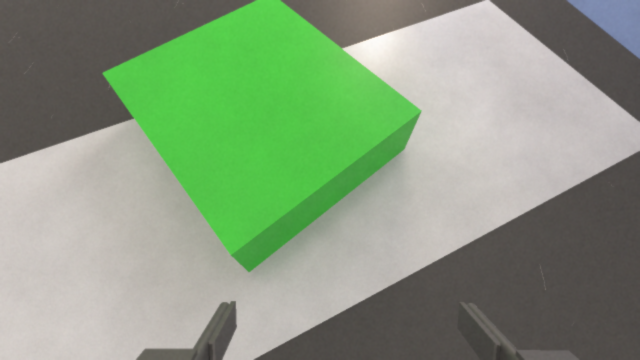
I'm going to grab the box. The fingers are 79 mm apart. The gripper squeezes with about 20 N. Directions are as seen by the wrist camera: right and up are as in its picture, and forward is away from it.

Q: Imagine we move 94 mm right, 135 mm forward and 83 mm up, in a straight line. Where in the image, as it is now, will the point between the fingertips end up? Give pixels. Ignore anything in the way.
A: [448, 136]

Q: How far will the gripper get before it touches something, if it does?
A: About 153 mm
